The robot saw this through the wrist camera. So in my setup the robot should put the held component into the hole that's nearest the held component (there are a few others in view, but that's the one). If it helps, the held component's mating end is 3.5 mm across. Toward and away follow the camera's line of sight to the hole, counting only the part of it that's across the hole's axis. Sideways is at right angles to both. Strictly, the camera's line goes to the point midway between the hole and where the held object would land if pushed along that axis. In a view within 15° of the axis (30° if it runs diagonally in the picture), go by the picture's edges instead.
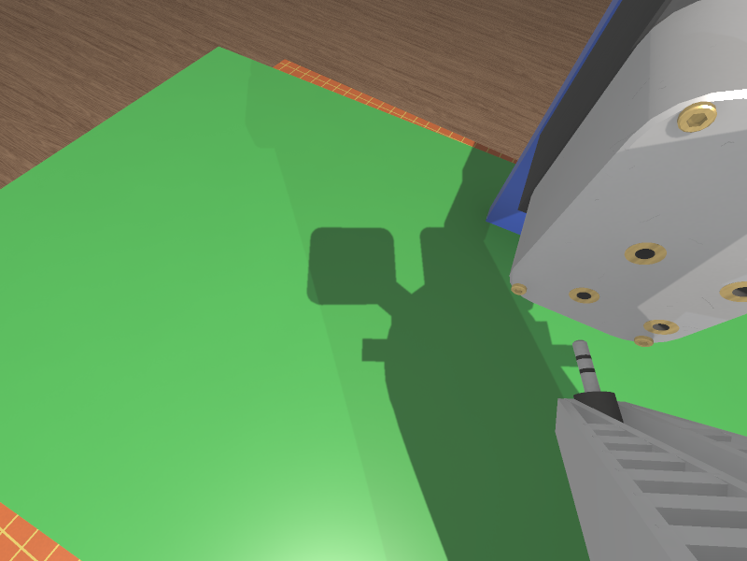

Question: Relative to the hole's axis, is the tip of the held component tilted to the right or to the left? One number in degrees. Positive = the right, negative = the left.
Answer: -19

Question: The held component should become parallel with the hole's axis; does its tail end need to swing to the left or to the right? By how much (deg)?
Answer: Left, 19 degrees

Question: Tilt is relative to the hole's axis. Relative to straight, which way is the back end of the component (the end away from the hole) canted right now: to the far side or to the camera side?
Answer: Far side

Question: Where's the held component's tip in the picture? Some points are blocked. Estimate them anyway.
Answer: (579, 341)

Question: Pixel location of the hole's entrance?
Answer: (583, 295)

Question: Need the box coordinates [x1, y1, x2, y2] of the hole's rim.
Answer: [576, 291, 591, 299]

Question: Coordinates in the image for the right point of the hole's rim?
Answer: (591, 296)

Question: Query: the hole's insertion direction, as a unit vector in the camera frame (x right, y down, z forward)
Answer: [0.41, -0.78, 0.47]

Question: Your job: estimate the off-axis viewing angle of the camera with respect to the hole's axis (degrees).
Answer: 54 degrees

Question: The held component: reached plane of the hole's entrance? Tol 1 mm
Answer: No

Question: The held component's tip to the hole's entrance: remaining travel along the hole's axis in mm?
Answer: 15.8 mm

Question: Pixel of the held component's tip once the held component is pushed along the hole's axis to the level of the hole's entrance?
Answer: (585, 294)

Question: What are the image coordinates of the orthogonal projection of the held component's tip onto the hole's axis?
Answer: (577, 341)

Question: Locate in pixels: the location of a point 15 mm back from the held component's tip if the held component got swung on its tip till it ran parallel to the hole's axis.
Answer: (572, 393)
